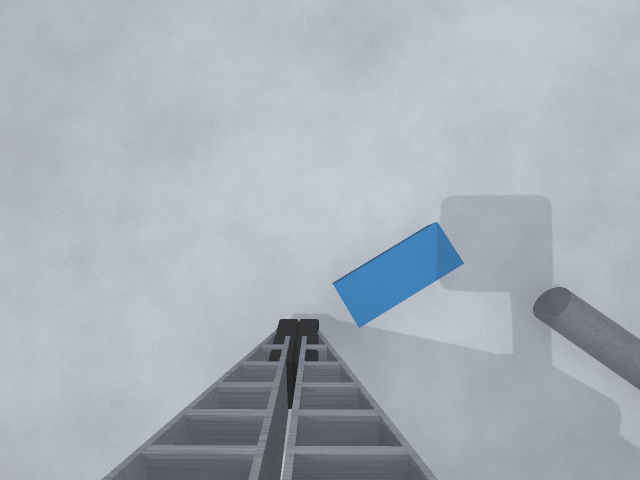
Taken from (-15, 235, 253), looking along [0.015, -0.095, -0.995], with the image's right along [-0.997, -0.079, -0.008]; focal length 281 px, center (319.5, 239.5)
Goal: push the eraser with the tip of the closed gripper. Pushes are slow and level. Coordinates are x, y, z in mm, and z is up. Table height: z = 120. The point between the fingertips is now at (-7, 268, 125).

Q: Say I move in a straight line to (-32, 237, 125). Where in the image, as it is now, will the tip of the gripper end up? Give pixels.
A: (360, 275)

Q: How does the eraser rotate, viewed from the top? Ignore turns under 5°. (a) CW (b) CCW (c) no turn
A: a

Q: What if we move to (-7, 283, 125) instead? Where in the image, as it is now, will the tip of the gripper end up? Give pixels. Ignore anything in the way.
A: (296, 376)

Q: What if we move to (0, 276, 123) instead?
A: (282, 356)

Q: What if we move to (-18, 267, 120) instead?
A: (324, 336)

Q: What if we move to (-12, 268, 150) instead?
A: (307, 358)

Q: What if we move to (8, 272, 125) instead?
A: (264, 346)
